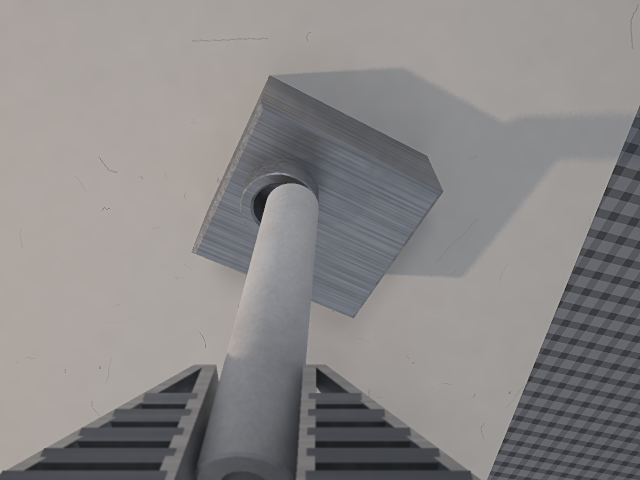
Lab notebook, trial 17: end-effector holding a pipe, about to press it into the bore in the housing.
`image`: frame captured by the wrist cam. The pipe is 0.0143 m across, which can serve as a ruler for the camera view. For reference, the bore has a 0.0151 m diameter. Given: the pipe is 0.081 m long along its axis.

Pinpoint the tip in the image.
[292, 207]
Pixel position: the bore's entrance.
[279, 209]
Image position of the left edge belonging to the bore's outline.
[253, 206]
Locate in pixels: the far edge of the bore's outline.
[276, 231]
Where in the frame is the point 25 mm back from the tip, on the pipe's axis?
[283, 259]
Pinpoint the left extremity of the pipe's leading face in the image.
[266, 203]
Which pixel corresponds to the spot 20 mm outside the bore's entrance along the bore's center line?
[273, 246]
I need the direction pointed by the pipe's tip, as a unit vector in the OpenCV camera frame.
[0.04, -0.54, 0.84]
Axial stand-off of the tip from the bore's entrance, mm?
7.5 mm
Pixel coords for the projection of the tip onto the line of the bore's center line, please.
[277, 222]
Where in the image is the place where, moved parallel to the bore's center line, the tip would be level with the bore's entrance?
[293, 194]
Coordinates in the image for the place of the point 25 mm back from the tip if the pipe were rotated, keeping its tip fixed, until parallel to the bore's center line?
[287, 257]
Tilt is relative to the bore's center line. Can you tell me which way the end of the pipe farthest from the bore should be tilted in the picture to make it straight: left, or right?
Right
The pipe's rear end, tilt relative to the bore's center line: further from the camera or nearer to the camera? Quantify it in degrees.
further, 1 deg
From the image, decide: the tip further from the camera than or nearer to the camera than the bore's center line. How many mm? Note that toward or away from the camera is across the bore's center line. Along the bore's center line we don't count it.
nearer, 5.2 mm
